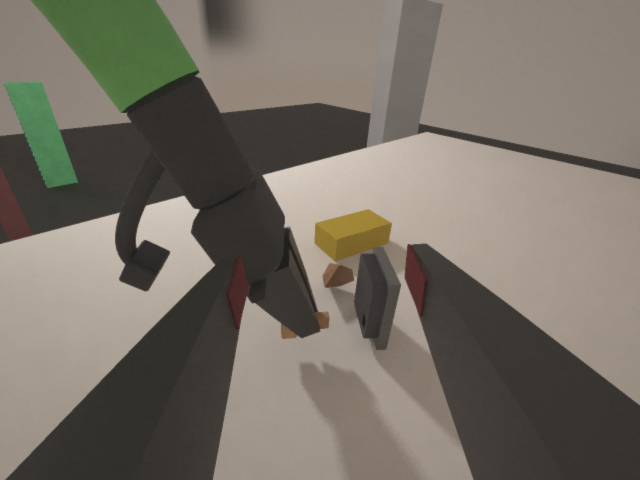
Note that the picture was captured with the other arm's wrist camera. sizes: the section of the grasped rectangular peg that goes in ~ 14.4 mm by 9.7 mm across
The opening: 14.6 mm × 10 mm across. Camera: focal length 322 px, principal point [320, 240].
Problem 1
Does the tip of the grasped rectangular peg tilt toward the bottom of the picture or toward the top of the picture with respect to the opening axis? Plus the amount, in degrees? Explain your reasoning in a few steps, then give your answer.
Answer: Tip at [328, 319]
30 mm back along its center line: [297, 322]
If it were straight, that would be at [297, 320]
The difference has a component of 1.3 px toward the bottom of the picture
At about 1.09 px/mm, that's 1.3 / 1.09 = 1.2 mm
Its back end leans asin(1.2 / 30) = 2° that way, so its tip points toward the top of the picture
=> up, 2 degrees
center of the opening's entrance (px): [363, 321]
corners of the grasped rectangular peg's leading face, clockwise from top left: [328, 311], [329, 317], [328, 327], [327, 321]
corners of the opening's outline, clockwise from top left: [363, 311], [365, 319], [364, 330], [361, 322]
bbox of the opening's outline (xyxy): [361, 311, 365, 330]
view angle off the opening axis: 77 degrees
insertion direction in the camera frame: [0.99, -0.01, 0.10]
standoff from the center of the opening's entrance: 35.1 mm
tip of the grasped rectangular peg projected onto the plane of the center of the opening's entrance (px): [364, 318]
